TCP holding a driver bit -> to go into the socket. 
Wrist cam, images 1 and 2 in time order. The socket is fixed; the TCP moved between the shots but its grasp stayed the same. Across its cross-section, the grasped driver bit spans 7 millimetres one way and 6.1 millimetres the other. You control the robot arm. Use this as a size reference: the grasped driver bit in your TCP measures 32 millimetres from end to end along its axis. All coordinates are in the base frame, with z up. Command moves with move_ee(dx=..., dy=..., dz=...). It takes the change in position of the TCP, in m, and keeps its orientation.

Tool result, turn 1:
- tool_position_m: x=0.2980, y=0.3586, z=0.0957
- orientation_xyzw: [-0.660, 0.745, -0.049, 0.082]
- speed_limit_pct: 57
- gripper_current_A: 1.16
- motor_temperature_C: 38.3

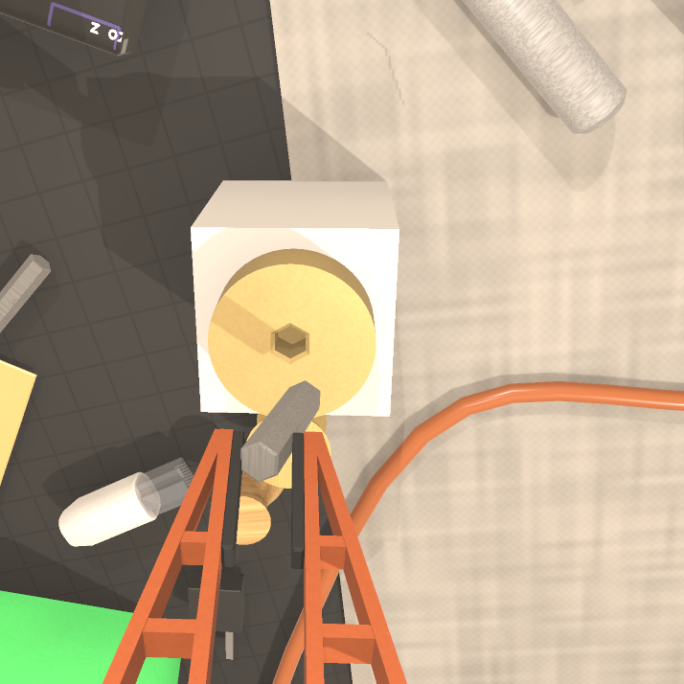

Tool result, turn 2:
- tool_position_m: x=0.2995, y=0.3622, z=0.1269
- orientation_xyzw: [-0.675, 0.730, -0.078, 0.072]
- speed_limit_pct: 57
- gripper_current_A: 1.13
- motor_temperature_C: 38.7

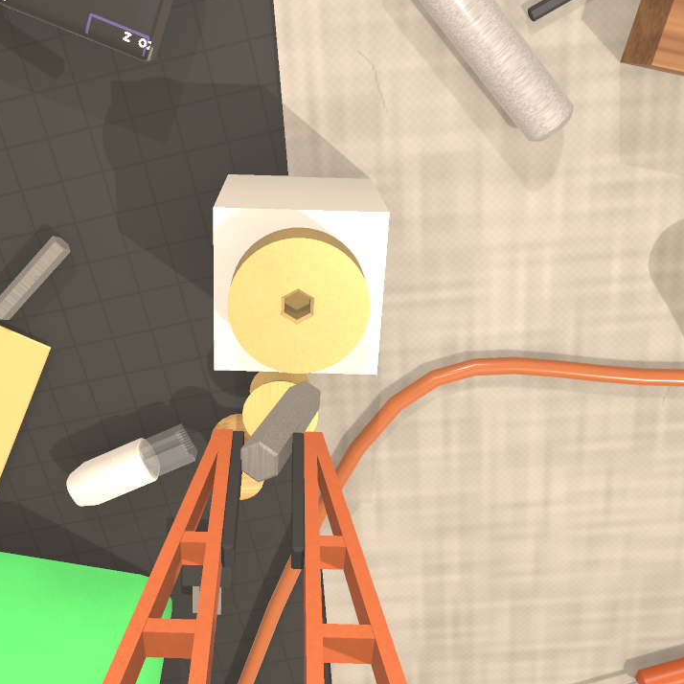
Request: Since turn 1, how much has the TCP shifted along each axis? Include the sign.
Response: x=0.0015, y=0.0036, z=0.0312

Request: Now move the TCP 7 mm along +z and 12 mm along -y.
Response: move_ee(dx=0.0000, dy=-0.0120, dz=0.0070)
